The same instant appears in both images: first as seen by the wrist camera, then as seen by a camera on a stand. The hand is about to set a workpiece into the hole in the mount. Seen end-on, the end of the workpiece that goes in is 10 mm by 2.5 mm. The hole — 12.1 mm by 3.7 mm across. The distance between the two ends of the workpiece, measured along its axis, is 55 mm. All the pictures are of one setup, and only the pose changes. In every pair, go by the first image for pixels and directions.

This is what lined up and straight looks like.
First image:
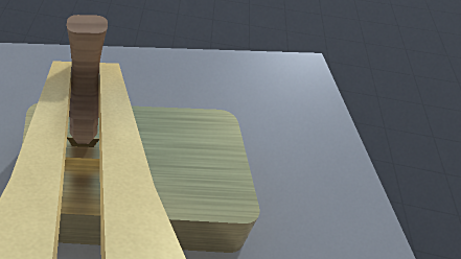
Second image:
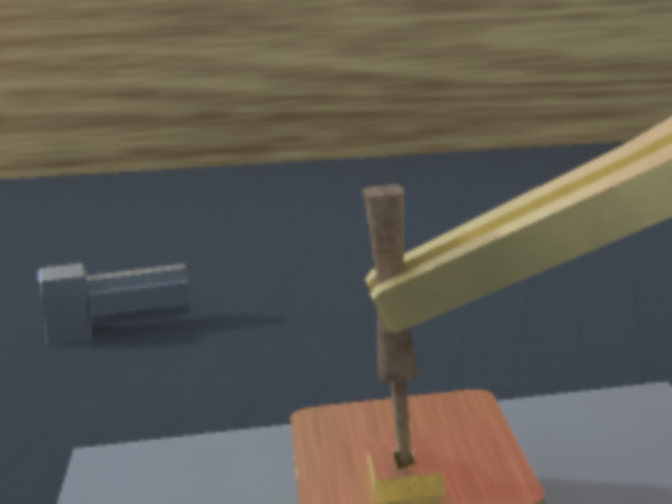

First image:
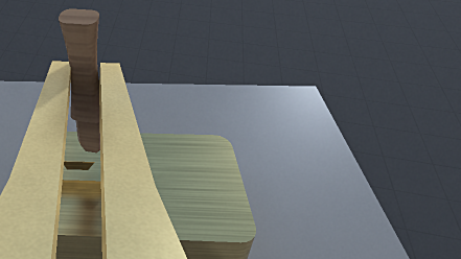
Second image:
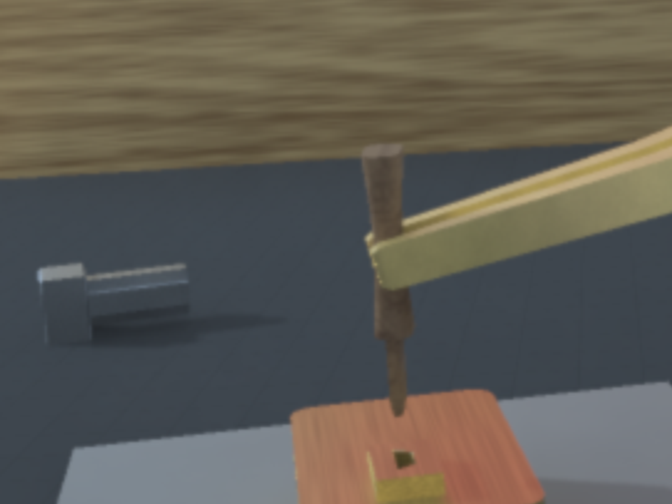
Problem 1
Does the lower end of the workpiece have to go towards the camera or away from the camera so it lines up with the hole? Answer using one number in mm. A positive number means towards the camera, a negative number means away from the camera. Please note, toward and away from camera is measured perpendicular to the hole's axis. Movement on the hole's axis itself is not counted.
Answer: -0.4
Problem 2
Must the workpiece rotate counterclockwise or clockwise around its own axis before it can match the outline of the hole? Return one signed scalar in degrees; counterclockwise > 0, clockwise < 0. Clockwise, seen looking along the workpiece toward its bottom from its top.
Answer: 13
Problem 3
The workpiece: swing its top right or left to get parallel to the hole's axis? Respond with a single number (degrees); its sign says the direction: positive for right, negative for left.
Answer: 4
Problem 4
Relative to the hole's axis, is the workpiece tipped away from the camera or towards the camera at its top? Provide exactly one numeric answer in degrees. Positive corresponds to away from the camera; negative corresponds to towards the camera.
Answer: 0
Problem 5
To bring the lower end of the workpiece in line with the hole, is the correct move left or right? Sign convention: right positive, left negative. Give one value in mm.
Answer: -5.0
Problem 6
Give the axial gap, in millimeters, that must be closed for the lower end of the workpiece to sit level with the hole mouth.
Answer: 8.2 mm

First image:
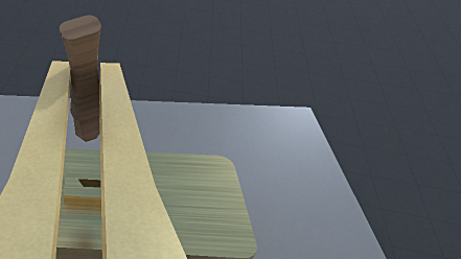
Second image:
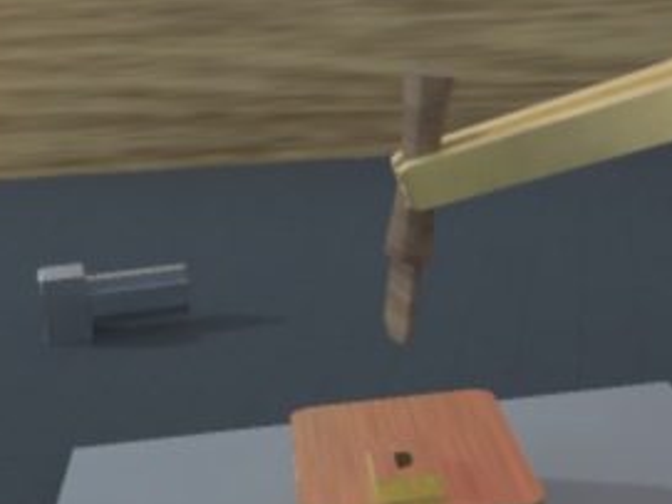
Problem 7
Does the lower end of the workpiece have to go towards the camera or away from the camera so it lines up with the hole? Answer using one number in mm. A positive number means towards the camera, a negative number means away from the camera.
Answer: -0.7
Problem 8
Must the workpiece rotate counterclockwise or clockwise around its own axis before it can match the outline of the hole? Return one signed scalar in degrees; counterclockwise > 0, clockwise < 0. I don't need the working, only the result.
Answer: -21
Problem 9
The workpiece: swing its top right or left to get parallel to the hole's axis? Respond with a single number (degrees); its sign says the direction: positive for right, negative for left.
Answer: 4
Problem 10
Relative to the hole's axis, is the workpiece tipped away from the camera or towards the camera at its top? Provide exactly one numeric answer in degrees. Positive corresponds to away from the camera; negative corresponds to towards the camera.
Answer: -10
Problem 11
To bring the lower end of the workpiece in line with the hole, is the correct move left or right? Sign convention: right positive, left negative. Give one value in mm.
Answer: 1.8
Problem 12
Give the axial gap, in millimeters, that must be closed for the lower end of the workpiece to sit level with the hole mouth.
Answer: 25.1 mm

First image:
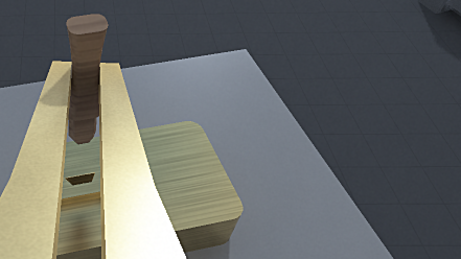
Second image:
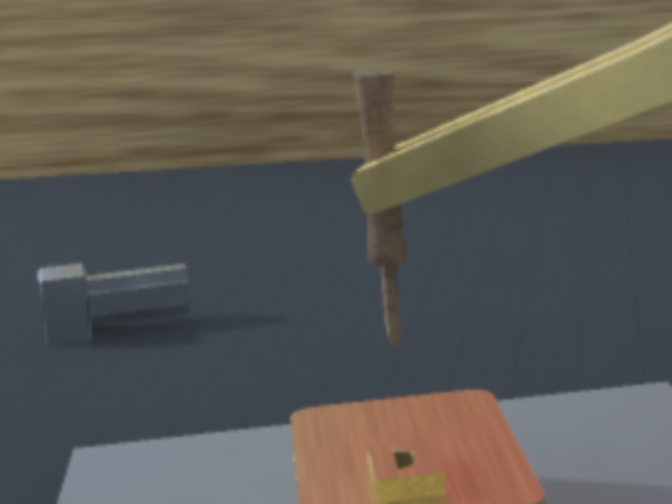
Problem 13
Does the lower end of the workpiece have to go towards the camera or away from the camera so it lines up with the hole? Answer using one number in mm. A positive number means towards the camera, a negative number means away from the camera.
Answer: 0.2
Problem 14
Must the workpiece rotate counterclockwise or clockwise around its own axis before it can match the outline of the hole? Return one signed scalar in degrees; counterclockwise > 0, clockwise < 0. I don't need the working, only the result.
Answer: 0
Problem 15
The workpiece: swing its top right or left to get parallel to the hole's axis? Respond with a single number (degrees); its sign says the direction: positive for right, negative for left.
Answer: 0
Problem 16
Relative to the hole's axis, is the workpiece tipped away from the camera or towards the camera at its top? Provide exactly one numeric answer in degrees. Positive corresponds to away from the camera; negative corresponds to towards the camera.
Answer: 0
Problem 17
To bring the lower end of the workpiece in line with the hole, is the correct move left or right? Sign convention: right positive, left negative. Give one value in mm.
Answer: -0.3
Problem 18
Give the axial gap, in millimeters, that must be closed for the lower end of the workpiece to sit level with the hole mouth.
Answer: 23.9 mm

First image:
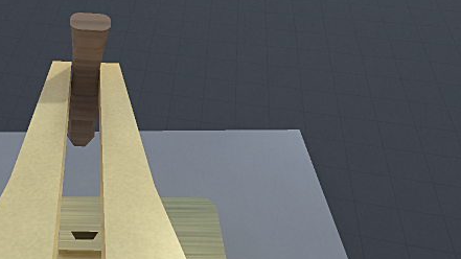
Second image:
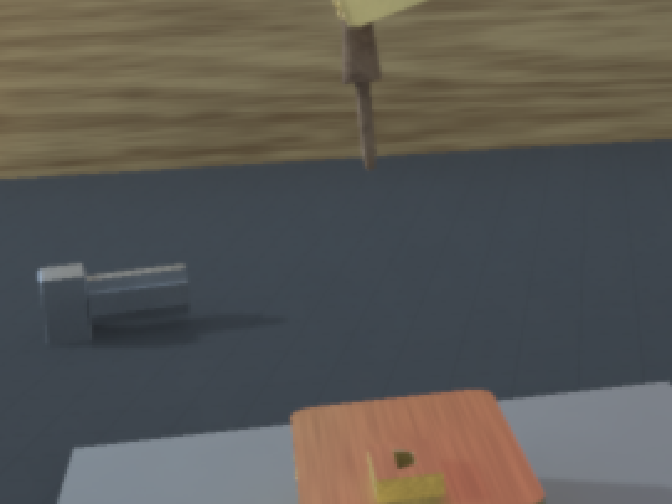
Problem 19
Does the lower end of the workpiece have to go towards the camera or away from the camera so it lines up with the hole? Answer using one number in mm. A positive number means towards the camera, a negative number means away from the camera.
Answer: 1.9
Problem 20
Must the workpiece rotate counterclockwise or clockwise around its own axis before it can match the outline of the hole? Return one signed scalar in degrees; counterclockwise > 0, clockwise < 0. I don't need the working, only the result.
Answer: 0
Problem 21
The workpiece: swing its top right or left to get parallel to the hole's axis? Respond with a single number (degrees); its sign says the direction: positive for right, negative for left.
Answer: -7
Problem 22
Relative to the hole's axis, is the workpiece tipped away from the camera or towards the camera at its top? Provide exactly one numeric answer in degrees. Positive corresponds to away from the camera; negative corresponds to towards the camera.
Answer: 0
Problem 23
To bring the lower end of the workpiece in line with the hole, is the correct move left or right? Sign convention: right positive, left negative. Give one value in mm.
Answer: -2.0
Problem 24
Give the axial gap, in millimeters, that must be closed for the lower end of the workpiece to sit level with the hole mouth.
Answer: 59.7 mm

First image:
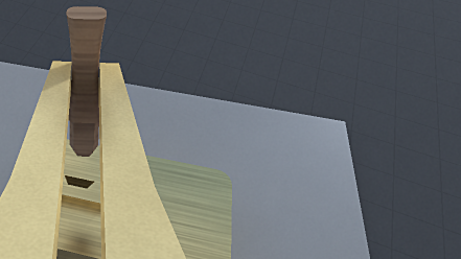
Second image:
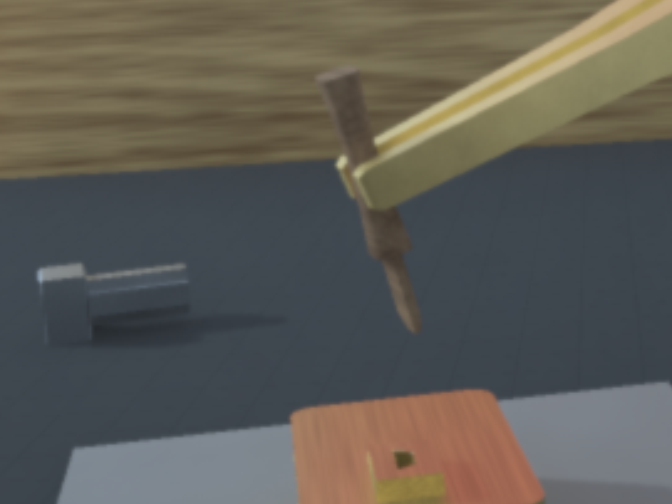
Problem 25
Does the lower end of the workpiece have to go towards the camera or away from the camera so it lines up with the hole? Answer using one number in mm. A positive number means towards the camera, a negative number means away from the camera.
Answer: -4.8
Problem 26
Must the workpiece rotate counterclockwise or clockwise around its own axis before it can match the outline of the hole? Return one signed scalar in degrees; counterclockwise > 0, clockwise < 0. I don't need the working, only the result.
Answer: -11
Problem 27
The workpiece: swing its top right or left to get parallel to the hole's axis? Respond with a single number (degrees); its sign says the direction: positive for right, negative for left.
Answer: 0
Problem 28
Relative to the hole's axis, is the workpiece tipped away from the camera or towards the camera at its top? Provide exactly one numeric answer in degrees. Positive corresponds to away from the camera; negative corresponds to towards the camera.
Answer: 13
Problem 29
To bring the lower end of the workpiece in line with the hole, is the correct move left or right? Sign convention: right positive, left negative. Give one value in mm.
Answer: -1.6
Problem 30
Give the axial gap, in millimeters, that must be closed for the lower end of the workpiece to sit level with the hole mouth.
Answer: 25.8 mm
